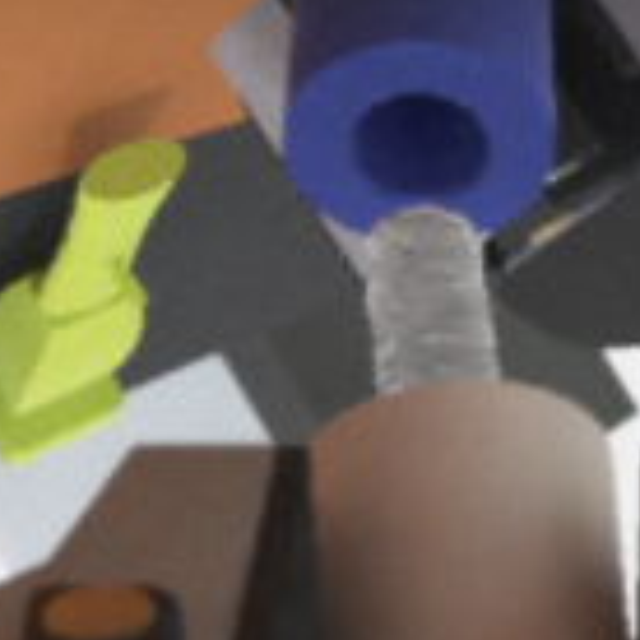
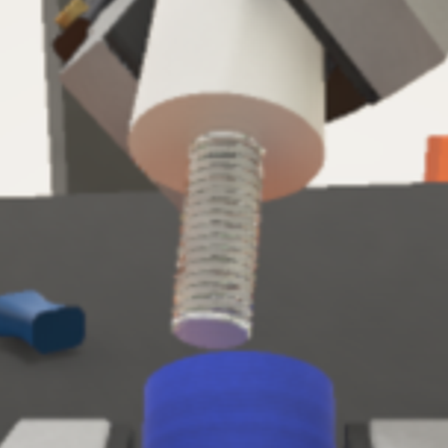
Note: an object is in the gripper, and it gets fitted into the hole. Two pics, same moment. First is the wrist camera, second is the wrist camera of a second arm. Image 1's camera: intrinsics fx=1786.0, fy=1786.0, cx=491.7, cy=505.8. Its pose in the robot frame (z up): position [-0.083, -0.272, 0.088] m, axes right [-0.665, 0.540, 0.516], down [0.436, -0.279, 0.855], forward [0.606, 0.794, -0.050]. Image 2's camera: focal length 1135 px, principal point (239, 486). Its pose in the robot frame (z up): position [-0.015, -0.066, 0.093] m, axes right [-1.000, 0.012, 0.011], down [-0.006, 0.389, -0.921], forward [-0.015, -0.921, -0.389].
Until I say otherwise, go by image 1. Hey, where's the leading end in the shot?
(420, 245)
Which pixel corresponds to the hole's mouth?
(418, 149)
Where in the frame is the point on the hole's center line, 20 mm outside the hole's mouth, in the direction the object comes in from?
(413, 378)
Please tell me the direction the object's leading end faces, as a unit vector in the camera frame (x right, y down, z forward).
[-0.12, -0.81, 0.58]
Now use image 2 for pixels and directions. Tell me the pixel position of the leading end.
(210, 333)
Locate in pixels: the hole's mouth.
(239, 393)
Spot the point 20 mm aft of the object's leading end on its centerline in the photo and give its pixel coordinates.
(226, 154)
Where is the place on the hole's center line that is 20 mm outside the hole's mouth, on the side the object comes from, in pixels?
(239, 219)
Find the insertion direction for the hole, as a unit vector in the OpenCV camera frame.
[0.00, 0.94, -0.34]
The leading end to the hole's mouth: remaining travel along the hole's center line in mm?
5 mm
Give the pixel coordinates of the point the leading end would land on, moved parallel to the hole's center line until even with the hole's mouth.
(210, 382)
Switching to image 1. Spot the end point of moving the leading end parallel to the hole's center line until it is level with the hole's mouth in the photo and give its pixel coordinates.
(421, 190)
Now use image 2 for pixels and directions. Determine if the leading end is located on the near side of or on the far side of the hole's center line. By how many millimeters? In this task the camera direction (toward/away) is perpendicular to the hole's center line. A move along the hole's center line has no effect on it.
3 mm to the near side
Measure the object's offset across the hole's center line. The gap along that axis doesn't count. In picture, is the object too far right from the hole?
No
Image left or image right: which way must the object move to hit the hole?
Image right
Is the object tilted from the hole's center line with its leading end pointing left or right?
left
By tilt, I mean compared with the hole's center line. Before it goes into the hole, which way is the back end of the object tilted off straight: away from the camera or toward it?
The back end is tilted 4° toward the camera.
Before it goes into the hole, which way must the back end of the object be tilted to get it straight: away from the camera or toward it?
The back end must be tilted 4° away from the camera.
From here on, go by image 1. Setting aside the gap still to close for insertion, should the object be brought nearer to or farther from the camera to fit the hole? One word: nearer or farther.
nearer
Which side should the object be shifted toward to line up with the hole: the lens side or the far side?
the lens side
